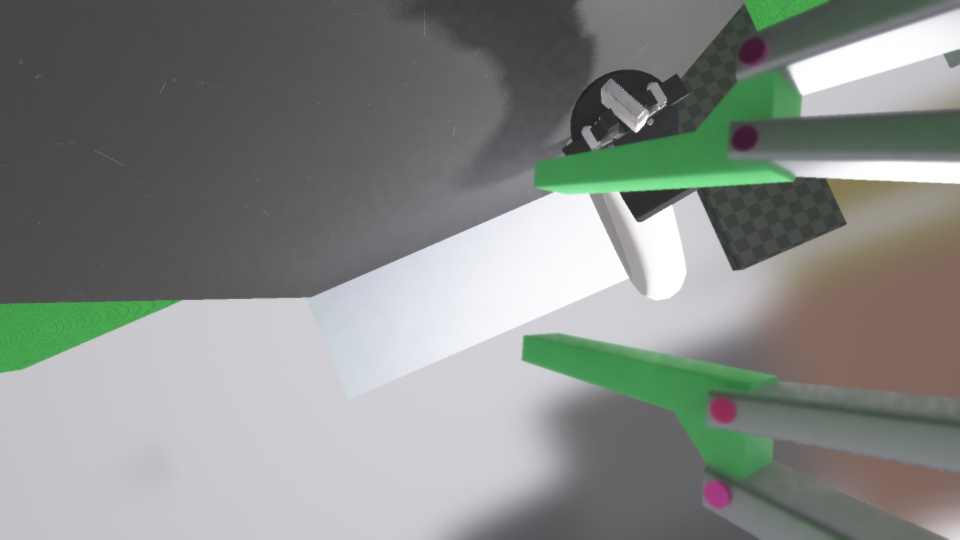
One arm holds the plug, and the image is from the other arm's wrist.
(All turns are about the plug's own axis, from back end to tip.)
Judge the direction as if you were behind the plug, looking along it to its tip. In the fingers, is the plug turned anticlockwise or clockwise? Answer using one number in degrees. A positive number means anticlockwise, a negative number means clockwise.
-16
